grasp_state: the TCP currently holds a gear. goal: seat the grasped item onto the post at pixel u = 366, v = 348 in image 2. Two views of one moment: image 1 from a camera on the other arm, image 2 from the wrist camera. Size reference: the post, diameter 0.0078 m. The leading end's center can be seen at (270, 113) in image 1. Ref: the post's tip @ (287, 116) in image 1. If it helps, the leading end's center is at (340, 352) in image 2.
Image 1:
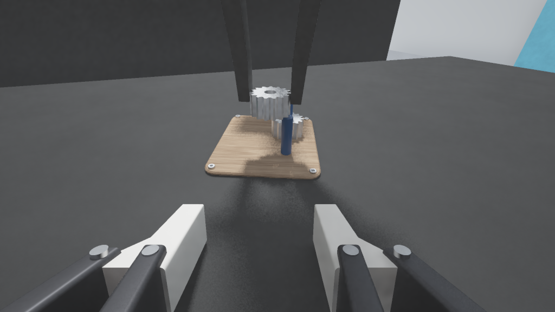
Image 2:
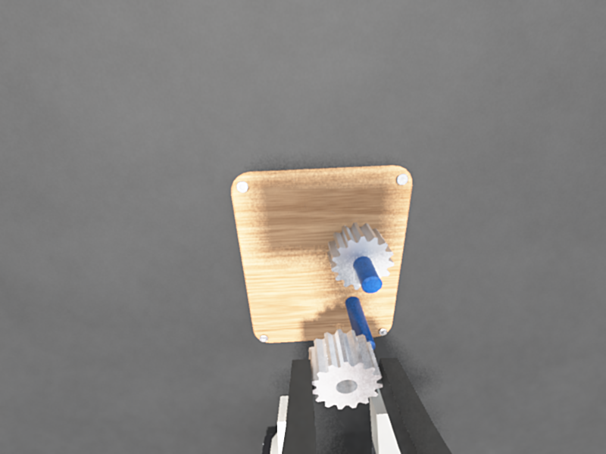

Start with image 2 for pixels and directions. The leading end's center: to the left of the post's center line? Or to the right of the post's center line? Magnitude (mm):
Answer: Left, 11.2 mm
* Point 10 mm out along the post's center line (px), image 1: (288, 101)
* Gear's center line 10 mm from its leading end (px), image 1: (270, 98)
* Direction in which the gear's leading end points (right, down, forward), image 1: [-0.01, 0.86, 0.52]
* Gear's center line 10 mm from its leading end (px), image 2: (344, 375)
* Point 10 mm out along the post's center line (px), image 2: (373, 370)
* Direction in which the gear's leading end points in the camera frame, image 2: [-0.03, -0.42, 0.91]
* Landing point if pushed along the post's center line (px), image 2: (339, 349)
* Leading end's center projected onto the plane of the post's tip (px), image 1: (270, 115)
